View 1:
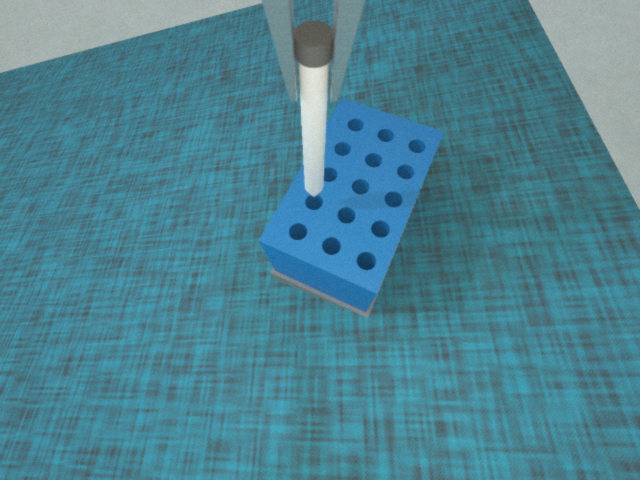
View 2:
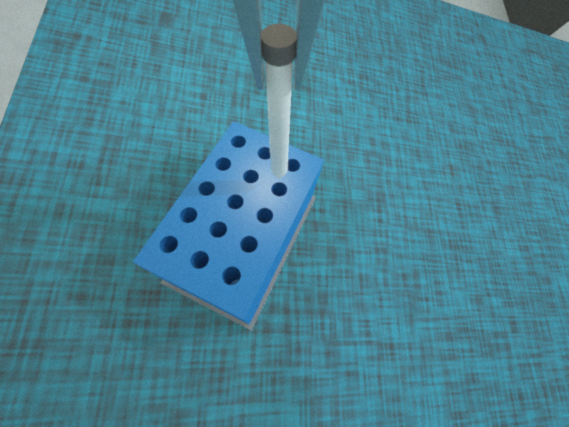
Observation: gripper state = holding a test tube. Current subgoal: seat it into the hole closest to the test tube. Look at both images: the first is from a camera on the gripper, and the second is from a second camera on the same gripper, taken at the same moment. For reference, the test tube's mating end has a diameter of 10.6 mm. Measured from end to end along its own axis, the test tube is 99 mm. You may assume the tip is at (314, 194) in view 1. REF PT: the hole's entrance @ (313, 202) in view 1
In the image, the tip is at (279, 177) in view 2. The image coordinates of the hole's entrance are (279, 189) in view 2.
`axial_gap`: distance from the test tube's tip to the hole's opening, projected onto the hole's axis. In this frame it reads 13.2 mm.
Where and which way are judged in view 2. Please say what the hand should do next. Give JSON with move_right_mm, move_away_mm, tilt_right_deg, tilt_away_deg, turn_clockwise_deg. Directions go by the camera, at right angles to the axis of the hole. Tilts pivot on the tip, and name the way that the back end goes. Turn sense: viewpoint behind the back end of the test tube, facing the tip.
{"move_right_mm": 0.8, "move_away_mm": -2.1, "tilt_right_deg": 3, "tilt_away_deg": 1, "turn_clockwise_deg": 0}
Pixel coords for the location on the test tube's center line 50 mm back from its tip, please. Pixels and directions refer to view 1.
(313, 138)
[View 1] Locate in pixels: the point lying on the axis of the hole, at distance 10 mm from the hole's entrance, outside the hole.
(313, 194)
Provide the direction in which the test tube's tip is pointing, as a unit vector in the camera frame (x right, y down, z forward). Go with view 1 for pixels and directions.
[-0.02, 0.39, 0.92]
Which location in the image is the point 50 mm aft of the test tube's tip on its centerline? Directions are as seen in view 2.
(279, 127)
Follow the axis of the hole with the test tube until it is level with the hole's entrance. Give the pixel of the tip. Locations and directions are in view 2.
(278, 186)
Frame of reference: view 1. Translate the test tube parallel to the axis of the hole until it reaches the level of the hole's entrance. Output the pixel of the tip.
(315, 205)
